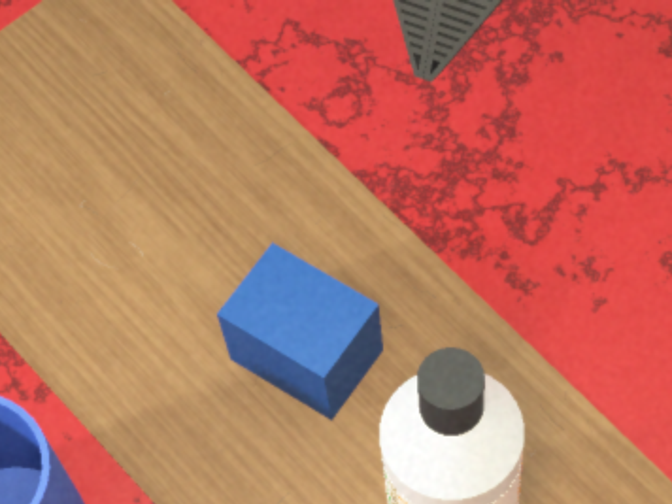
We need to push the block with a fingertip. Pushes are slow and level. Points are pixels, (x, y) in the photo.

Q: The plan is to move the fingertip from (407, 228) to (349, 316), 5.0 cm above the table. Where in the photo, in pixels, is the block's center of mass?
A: (302, 332)

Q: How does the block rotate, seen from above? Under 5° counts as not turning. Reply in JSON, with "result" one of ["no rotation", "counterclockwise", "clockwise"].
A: {"result": "clockwise"}
